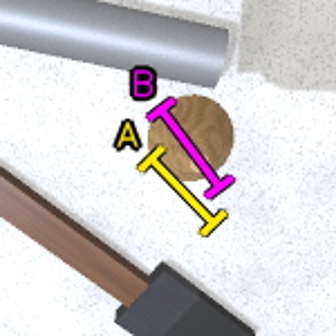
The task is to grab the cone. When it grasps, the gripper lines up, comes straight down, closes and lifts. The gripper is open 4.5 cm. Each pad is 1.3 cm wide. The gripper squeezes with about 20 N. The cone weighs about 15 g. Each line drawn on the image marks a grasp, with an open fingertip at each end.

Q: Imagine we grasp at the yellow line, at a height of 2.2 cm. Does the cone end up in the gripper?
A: No
